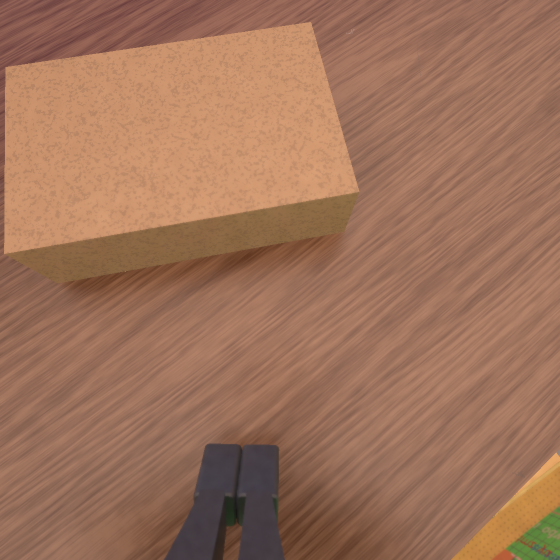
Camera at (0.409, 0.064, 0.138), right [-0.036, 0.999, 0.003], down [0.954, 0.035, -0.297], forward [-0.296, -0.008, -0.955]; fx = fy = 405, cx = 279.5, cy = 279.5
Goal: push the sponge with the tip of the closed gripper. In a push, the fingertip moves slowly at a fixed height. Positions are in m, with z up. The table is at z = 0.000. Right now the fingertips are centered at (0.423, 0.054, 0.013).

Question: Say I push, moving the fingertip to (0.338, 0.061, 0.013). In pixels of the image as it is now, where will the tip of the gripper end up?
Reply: (279, 192)

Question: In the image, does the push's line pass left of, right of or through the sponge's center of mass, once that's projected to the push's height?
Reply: Right of it

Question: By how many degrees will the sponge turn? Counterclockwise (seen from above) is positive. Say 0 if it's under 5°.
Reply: 15
